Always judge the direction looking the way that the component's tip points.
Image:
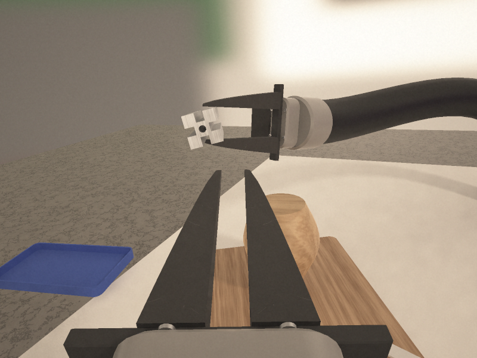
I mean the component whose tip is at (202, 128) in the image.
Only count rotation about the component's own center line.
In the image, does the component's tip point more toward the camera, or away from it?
toward
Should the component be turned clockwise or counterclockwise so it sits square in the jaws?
counterclockwise
